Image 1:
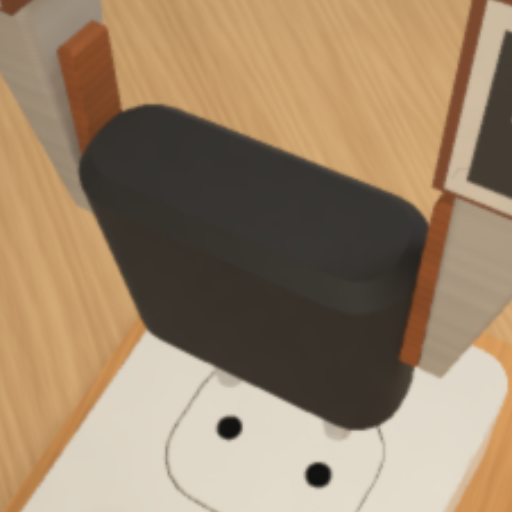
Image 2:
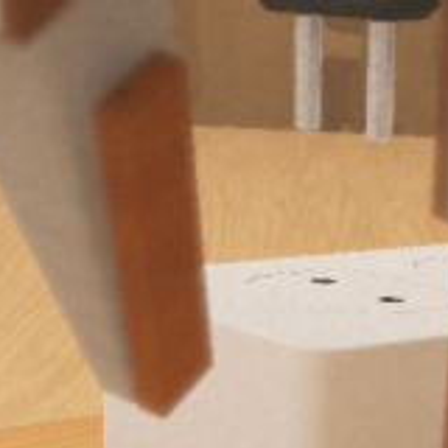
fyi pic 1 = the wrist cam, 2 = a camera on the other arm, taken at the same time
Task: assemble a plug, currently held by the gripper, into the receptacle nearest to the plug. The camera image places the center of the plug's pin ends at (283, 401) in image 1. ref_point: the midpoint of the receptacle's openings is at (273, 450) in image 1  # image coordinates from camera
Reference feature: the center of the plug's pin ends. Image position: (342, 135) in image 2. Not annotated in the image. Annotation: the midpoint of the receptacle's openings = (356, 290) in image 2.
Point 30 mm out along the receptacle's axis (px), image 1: (252, 385)
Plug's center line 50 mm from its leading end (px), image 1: (247, 201)
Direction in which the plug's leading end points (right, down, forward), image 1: [0.09, 0.40, 0.91]
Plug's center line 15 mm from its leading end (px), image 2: (344, 39)
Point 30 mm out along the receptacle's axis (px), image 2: (365, 109)
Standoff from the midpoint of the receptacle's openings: 25.5 mm
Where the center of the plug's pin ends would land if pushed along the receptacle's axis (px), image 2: (335, 286)
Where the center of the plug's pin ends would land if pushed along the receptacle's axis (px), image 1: (296, 455)
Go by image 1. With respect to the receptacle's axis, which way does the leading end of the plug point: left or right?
Left
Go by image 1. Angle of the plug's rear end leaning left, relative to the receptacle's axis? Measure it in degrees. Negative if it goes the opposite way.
-1.6
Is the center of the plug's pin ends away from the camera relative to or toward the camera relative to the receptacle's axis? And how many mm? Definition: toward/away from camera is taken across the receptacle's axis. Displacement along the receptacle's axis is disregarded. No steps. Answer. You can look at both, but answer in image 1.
Toward, 2.1 mm
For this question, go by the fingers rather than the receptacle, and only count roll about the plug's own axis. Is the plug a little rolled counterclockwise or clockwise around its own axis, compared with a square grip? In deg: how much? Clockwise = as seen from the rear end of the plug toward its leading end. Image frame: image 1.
Counterclockwise, 1.1 degrees
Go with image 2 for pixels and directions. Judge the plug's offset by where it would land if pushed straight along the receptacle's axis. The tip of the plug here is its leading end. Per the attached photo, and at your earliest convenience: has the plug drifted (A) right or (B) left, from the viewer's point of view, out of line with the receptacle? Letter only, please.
B
